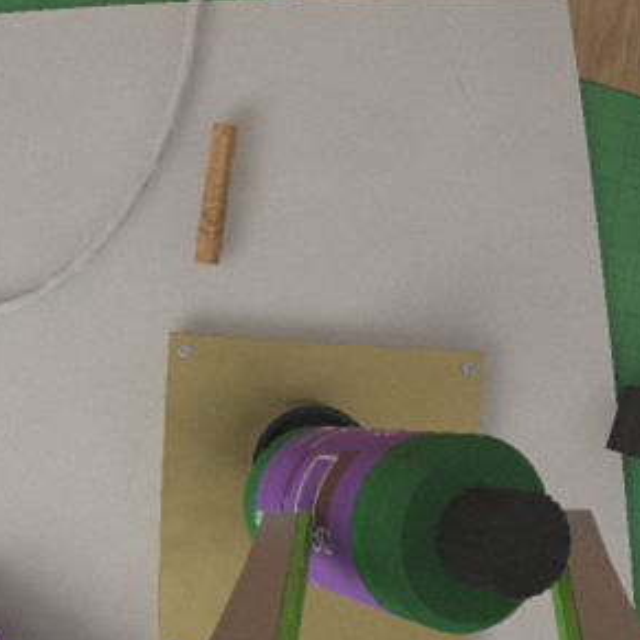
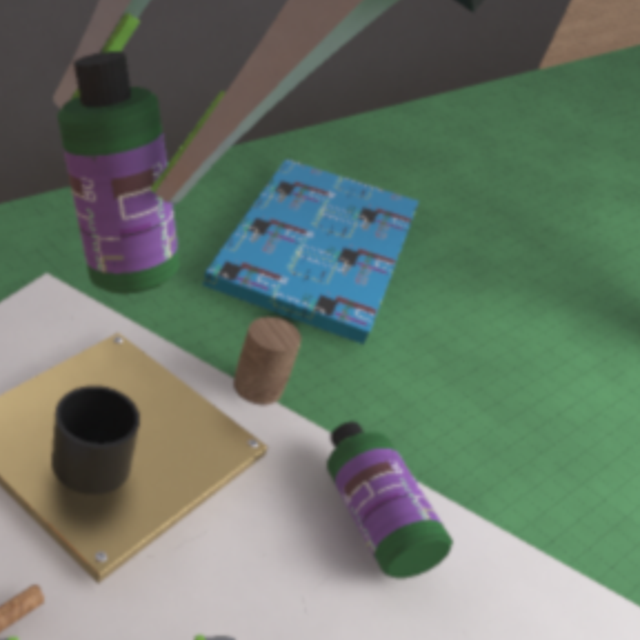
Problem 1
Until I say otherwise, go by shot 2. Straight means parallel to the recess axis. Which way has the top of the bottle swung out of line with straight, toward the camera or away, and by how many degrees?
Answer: Away from the camera, 8°

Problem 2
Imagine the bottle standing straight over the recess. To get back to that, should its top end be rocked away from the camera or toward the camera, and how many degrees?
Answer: Toward the camera, 8 degrees.

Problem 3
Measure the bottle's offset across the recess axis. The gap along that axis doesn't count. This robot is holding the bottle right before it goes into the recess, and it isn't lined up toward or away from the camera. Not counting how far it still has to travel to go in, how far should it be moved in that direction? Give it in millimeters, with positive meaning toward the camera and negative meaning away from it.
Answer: -10 mm

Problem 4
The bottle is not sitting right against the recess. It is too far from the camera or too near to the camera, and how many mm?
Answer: Too near to the camera, by 10 mm.

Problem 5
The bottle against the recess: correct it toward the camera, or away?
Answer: away

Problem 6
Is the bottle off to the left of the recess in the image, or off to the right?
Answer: It's off to the right.

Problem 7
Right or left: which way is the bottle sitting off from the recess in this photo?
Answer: right

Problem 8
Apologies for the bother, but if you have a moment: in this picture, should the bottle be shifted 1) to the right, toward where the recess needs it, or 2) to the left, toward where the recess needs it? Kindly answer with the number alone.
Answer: 2

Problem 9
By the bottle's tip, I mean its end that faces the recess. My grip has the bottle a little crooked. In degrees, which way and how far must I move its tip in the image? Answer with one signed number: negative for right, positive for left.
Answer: 16°
